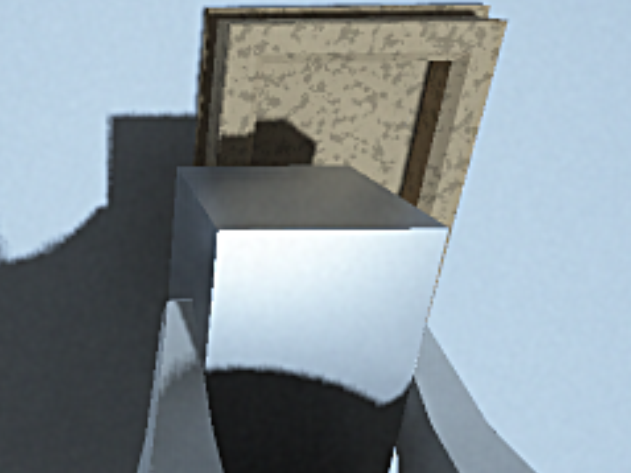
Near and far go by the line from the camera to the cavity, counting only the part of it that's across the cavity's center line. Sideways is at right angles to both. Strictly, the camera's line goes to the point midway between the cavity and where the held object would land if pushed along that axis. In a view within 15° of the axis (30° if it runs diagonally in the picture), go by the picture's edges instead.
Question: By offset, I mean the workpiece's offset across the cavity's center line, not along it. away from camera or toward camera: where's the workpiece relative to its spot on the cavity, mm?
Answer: away from camera, 1.1 mm
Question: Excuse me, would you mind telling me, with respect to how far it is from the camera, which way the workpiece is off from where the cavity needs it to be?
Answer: Too far from the camera
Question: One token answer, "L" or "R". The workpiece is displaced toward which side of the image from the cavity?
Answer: L
